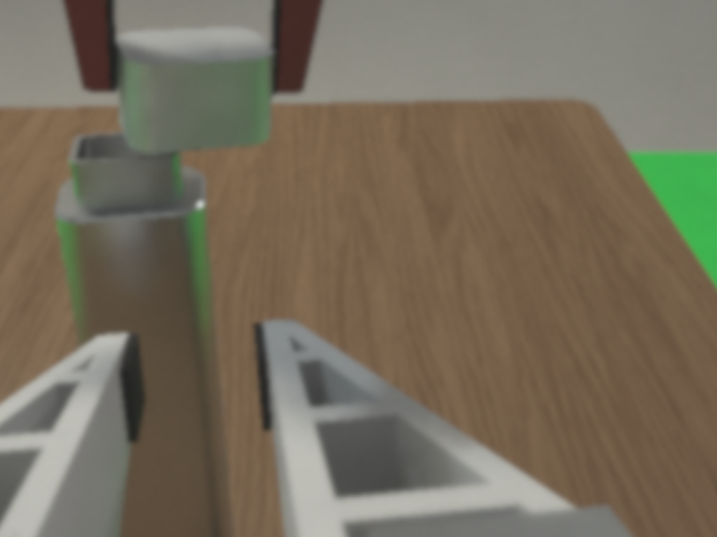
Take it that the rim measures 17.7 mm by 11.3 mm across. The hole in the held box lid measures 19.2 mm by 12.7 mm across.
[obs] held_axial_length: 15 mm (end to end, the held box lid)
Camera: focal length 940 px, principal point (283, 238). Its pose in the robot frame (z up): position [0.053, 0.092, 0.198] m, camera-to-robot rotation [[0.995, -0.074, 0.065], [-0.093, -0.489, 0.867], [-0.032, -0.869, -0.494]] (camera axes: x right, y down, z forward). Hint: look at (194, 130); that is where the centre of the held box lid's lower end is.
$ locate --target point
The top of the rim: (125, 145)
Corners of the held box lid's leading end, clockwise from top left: (116, 116), (249, 107), (276, 145), (131, 156)
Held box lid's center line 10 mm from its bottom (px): (194, 72)
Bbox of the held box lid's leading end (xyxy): [116, 107, 276, 156]
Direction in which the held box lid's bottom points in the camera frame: [-0.04, 0.88, 0.48]
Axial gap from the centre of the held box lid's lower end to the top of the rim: 1 mm
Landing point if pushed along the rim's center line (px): (195, 136)
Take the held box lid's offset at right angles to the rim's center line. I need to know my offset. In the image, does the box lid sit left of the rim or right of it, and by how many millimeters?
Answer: Right of it, 12 mm
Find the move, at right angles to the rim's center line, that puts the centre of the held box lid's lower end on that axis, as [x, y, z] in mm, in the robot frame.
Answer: [-11.4, -1.9, 0.0]
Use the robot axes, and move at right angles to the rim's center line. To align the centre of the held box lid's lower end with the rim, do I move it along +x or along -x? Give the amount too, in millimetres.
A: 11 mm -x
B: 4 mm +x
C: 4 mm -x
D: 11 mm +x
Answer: A
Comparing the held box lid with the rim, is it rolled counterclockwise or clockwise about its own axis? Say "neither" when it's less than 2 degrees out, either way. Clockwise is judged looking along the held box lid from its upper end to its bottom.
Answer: Counterclockwise
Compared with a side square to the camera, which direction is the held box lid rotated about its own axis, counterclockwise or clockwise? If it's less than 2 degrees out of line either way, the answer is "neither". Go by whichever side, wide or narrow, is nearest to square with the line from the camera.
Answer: Counterclockwise
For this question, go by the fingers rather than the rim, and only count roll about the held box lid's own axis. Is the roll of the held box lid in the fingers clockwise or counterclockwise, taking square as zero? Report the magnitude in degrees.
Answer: 11.3 degrees counterclockwise
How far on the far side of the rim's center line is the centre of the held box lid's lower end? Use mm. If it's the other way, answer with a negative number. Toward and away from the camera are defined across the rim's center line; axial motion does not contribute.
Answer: 1
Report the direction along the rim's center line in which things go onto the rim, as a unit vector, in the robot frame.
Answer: [0.00, 0.00, -1.00]
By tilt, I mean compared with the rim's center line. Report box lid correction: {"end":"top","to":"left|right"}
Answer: {"end":"top","to":"left"}
